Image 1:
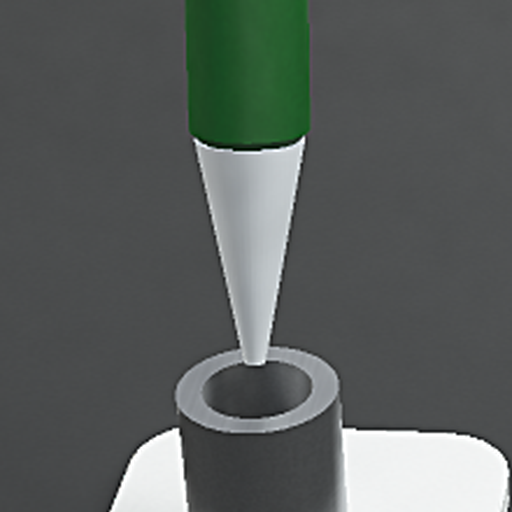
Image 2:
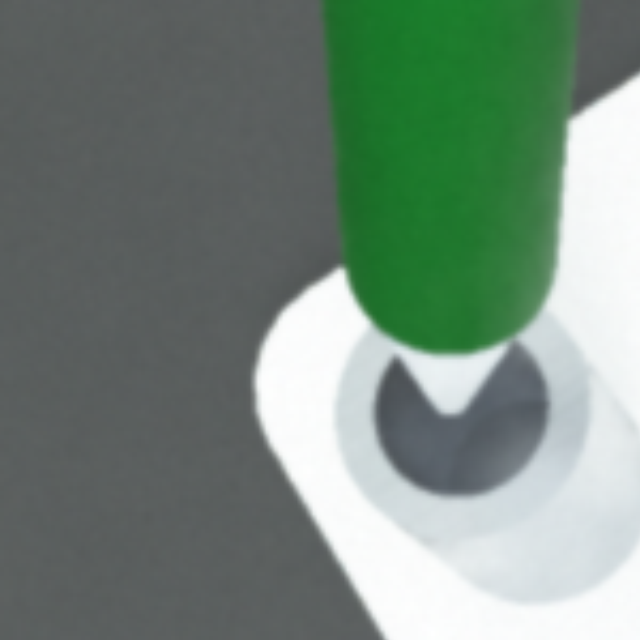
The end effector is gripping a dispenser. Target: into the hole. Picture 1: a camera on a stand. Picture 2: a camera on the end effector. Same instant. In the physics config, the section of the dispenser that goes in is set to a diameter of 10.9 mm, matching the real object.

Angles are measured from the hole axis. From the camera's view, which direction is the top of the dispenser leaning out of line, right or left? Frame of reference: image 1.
Right
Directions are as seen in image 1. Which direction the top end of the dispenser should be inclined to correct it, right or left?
It should be inclined to the left.
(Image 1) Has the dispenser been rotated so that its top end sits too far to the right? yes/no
yes
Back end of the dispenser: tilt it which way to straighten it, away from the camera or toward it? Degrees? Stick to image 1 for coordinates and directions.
Toward the camera, 13°
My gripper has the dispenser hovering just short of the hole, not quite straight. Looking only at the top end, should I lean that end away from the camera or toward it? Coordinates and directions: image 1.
Toward the camera.
